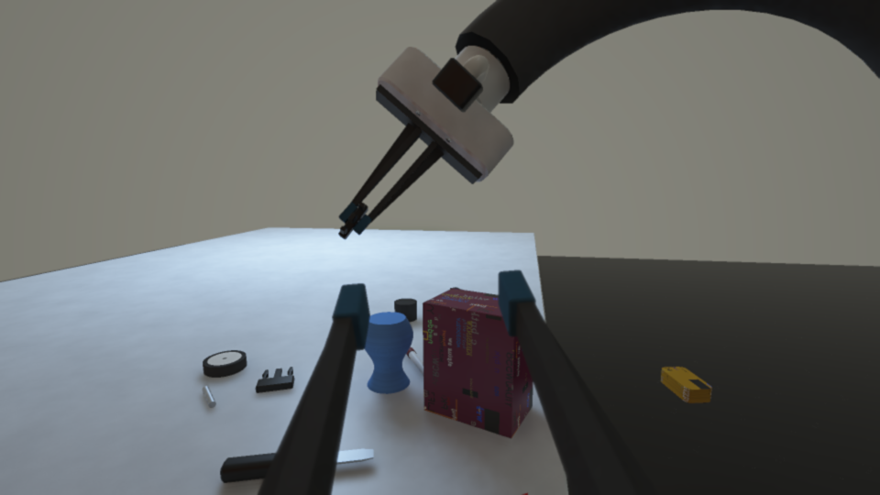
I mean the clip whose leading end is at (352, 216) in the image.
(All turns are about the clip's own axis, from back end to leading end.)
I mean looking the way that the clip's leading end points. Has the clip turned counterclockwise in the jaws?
no

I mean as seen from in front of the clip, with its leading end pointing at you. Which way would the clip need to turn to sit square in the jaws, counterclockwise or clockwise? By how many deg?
clockwise, 4.2°

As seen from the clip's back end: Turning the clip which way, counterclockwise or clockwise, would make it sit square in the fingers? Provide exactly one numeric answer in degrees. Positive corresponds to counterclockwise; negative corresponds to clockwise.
4.2

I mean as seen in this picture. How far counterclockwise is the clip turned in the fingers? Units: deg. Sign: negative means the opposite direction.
4.2

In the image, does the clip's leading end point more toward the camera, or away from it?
toward
